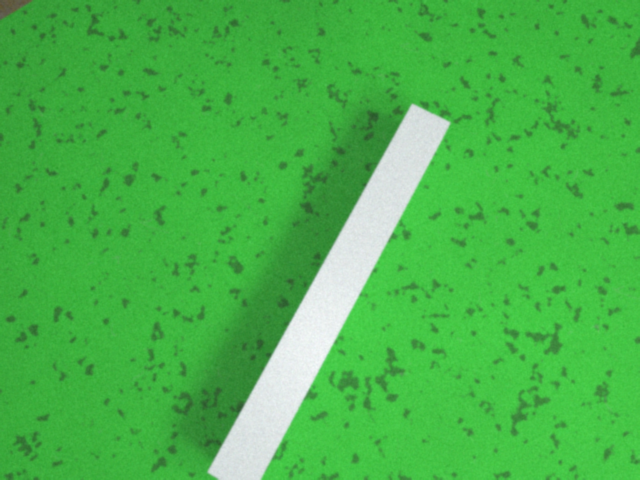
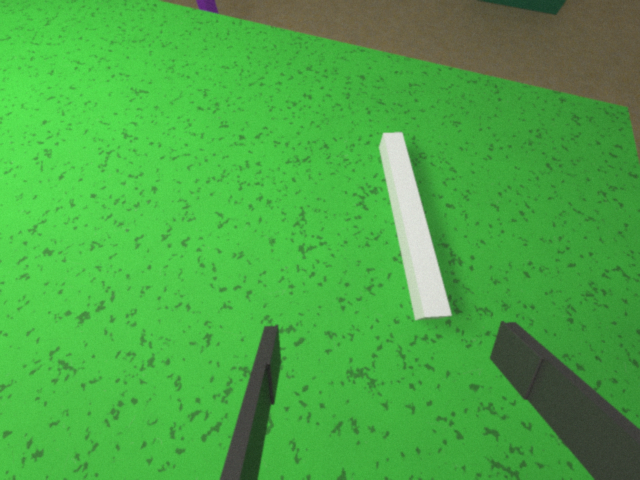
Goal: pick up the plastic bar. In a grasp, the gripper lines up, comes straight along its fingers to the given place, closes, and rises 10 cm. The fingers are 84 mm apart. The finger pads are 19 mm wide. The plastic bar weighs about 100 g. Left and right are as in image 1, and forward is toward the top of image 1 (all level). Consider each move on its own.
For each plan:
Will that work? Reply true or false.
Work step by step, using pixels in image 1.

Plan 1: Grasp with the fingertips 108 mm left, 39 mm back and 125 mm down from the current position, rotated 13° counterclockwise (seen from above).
Open fingertips: (302, 199) and (450, 244)
Their height above the table: 12 mm
Way in: clear.
The fingers overlap it by 24 mm from their tips.
Width at the pads: 28 mm
Once gripped, the pads press on it head-on.
Weight: about 100 g
Center of mass: (337, 288)
The pads can hold that.
Answer: true

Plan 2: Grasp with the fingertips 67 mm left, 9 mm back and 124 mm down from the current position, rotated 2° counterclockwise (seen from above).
Open fingertips: (381, 135) and (516, 204)
Their height above the table: 13 mm
Way in: clear.
The fingers overlap it by 21 mm from their tips.
Width at the pads: 25 mm
Once gripped, the pads press on it head-on.
Weight: about 100 g
Center of mass: (337, 288)
The pads can hold that.
Answer: true

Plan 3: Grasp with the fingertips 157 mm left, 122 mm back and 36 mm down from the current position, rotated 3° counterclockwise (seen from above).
Open fingertips: (167, 324) and (371, 439)
Their height above the table: 100 mm
Way in: clear.
Between the pads: nothing. They close 100 mm to the side of it.
Answer: false

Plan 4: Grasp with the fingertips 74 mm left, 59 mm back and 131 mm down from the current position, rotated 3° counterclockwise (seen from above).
Open fingertips: (369, 224) and (508, 296)
Their height above the table: 5 mm
Way in: a finger hits the plastic bar at (396, 169).
Answer: false

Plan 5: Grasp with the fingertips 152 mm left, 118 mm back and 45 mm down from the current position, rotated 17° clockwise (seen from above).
Open fingertips: (211, 287) and (359, 458)
Their height above the table: 92 mm
Way in: clear.
Between the pads: nothing. They close 88 mm short of it.
Answer: false

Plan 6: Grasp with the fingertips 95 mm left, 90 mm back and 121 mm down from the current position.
Open fingertips: (333, 273) and (475, 357)
Their height above the table: 16 mm
Way in: a finger hits the plastic bar at (351, 240).
Answer: false
